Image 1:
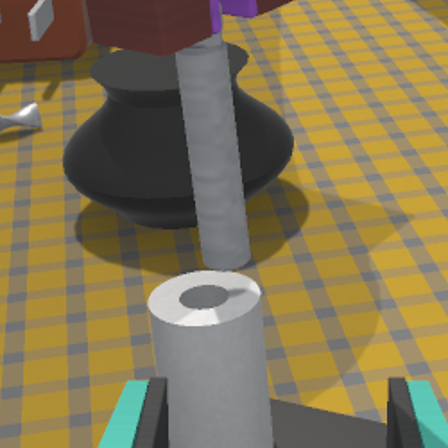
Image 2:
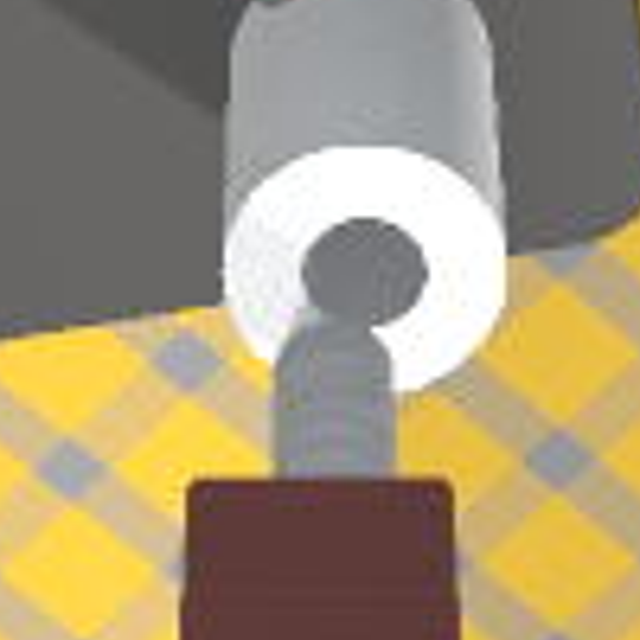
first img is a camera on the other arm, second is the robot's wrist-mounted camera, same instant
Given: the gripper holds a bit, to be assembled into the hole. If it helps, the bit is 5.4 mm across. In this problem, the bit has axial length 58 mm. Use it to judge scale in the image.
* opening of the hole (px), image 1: (204, 297)
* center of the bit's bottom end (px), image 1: (227, 262)
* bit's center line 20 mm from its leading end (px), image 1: (206, 96)
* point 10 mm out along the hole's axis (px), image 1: (195, 216)
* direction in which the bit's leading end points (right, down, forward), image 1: [0.09, 0.90, 0.43]
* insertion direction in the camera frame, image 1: [0.07, 0.91, 0.40]
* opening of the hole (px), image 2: (364, 273)
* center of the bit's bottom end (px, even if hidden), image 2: (333, 368)
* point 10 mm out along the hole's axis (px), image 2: (366, 388)
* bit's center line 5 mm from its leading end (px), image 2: (334, 423)
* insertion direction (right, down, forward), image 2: [0.00, -0.57, 0.82]
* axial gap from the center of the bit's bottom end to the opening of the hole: 3.4 mm
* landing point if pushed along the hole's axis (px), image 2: (333, 329)
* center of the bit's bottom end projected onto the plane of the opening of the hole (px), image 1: (229, 289)
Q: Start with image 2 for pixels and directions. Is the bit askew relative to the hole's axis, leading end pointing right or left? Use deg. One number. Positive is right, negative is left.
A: 0
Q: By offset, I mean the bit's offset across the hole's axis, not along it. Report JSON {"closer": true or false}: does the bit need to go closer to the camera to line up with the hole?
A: {"closer": true}
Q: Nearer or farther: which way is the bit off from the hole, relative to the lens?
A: Farther
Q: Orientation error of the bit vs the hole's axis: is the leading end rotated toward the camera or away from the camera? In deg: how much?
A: away, 2 degrees
